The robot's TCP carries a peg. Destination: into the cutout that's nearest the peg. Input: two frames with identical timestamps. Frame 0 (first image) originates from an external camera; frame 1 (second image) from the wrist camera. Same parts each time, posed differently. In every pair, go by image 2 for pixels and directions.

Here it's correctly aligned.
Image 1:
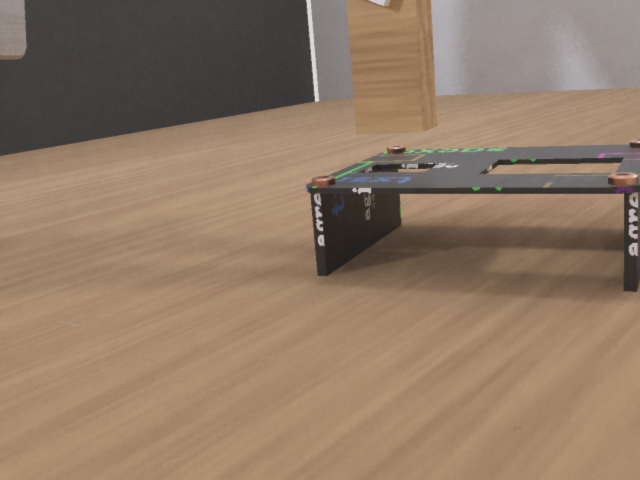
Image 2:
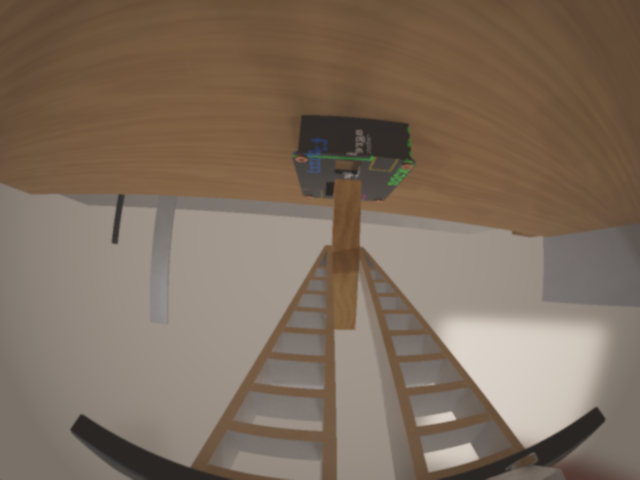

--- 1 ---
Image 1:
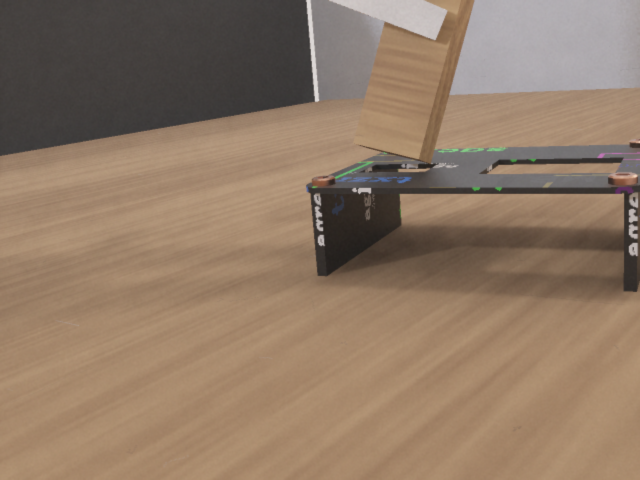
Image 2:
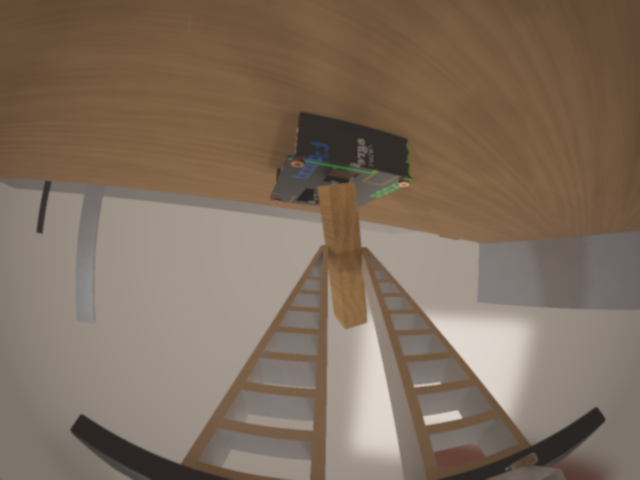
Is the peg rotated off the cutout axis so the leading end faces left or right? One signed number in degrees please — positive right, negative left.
-9

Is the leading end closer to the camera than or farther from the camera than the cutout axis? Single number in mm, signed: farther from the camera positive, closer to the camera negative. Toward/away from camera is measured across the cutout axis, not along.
-1.8
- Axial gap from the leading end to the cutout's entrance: 4.8 mm
